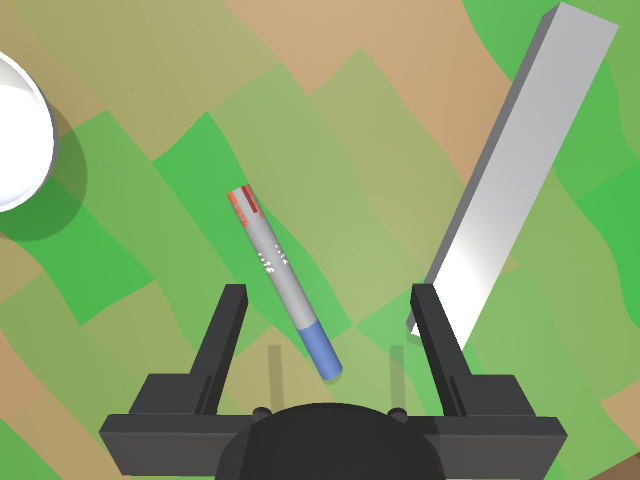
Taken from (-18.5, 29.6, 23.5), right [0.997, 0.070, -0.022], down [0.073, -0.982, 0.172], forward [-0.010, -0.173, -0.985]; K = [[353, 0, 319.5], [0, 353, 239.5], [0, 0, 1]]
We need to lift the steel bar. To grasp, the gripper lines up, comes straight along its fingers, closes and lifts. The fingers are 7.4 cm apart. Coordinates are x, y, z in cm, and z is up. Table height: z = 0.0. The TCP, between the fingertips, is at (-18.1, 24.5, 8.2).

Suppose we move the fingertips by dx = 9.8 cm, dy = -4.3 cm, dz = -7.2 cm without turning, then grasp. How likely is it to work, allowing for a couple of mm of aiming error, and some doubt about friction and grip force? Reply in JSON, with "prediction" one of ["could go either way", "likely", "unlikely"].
{"prediction": "unlikely"}

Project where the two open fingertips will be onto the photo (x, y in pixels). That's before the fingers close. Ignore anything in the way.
(413, 330) and (525, 331)

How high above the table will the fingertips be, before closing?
0.9 cm

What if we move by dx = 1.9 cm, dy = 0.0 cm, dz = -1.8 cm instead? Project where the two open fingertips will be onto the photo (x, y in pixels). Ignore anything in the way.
(291, 284) and (440, 283)

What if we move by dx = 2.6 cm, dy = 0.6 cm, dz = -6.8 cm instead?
(312, 253) and (428, 253)
